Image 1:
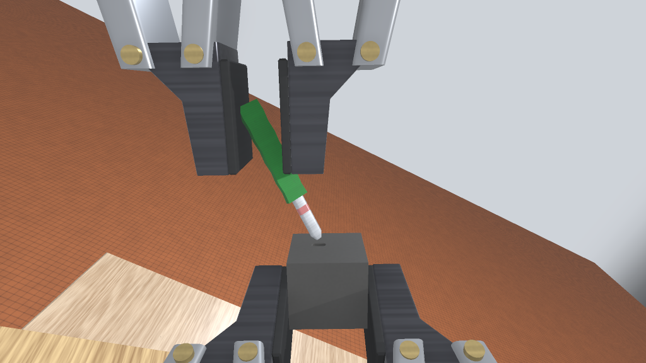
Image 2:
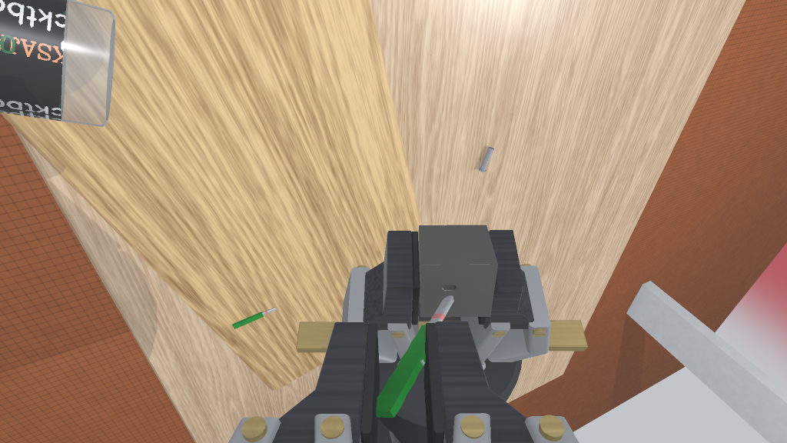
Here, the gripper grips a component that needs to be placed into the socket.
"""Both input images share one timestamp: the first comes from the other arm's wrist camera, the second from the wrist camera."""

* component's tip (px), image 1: [318, 238]
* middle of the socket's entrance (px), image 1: [318, 244]
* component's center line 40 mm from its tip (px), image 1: [255, 120]
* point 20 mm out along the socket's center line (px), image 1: [317, 182]
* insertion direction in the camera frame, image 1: [0.01, 0.97, 0.25]
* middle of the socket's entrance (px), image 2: [449, 287]
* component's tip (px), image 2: [450, 296]
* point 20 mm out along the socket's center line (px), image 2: [456, 337]
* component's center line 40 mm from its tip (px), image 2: [391, 396]
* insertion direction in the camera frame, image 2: [0.00, -0.55, 0.83]
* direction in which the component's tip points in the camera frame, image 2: [0.44, -0.48, 0.76]
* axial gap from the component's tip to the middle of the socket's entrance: 0.003 m
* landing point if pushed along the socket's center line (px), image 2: [449, 290]
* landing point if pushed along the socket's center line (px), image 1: [319, 246]

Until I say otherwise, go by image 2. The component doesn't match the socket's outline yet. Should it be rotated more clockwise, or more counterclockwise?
It should be rotated more clockwise.

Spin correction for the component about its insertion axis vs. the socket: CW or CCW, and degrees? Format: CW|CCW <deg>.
CW 31

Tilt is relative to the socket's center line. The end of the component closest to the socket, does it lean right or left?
It leans right.

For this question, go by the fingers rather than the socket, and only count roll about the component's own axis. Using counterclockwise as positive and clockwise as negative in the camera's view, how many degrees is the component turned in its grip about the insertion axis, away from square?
+31°

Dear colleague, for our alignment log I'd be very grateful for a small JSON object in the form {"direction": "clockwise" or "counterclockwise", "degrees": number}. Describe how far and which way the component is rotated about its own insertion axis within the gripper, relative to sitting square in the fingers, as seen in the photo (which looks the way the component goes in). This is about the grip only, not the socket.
{"direction": "counterclockwise", "degrees": 31}

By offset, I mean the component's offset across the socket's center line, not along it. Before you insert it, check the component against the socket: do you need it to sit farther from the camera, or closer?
Closer

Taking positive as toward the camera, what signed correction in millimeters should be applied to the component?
+1 mm

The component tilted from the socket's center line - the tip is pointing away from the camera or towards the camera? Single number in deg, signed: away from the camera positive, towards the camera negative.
6

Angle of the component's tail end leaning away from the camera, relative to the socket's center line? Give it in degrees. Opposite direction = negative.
-6
